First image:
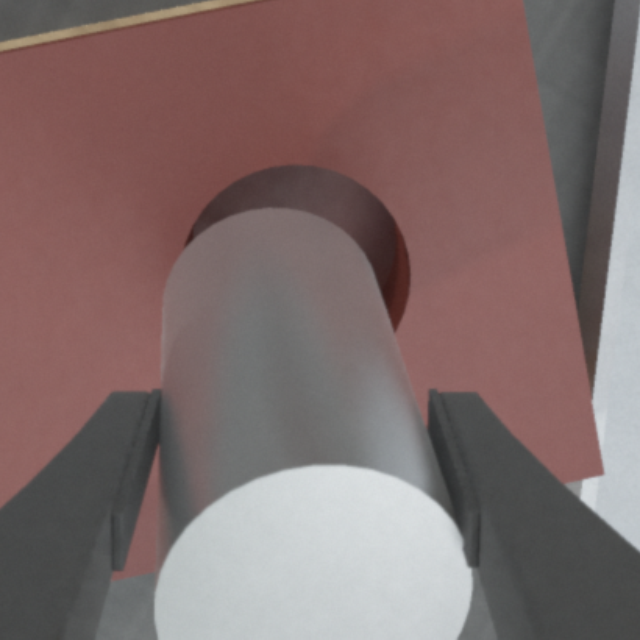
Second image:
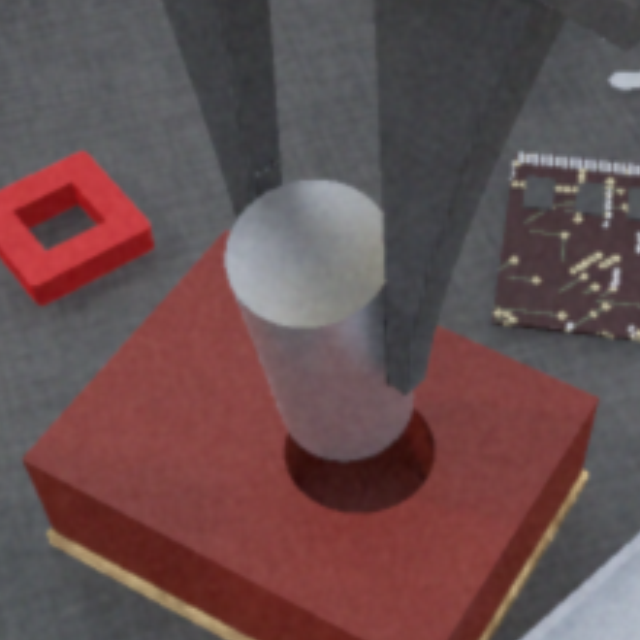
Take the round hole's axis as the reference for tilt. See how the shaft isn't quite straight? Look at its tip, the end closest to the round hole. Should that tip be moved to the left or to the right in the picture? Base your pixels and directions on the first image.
Right

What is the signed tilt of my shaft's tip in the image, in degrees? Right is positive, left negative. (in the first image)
-5°

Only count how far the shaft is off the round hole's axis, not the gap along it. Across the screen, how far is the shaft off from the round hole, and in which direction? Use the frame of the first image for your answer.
3.1 mm to the left

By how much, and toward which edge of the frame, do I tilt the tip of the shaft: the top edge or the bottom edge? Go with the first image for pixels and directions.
12° toward the bottom edge
